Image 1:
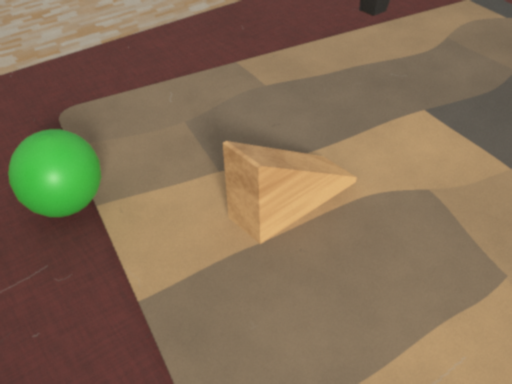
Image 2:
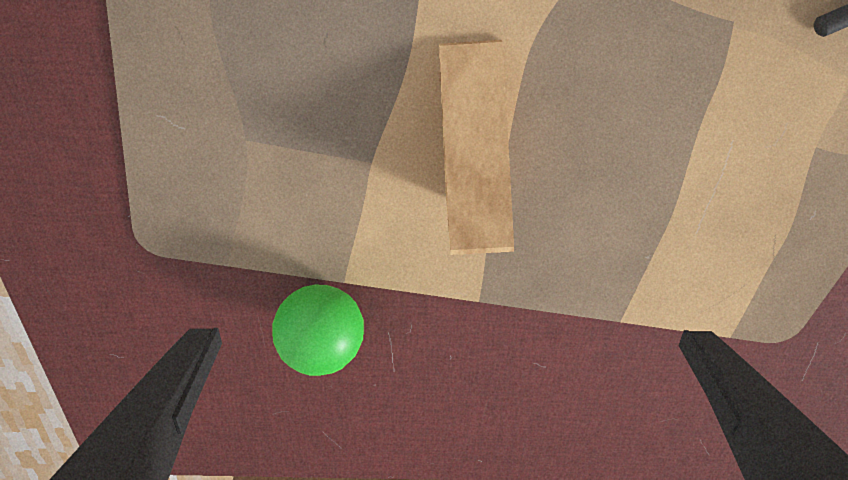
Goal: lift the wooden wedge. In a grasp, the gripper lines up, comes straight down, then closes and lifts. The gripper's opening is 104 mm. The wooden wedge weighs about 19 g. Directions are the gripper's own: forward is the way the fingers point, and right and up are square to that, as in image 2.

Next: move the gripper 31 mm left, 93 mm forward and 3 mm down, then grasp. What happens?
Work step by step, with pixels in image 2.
Open fingertips: (215, 167) and (496, 169)
Their height above the table: 16 mm
Way in: a finger hits the wooden wedge at (503, 195).
Answer: A finger hits the wooden wedge on the way in.

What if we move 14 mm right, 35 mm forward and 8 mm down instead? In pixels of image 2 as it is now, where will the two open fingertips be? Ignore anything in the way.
(313, 274) and (675, 276)

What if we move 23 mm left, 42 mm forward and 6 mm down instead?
(190, 250) and (543, 253)
